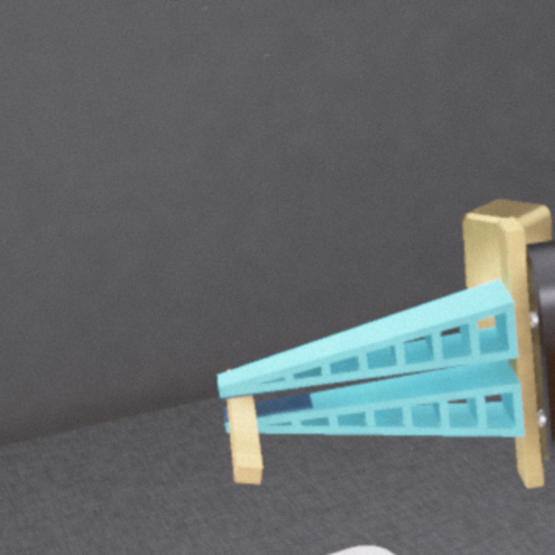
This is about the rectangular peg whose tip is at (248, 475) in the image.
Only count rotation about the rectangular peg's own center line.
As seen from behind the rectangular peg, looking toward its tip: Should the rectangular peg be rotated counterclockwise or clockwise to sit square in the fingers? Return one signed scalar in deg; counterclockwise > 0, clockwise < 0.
-15

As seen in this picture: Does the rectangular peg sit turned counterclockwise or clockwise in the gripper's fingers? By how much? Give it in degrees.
clockwise, 15°

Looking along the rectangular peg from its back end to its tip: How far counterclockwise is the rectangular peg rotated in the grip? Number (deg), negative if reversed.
+15

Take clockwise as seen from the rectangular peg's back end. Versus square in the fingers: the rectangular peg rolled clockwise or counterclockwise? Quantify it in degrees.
counterclockwise, 15°
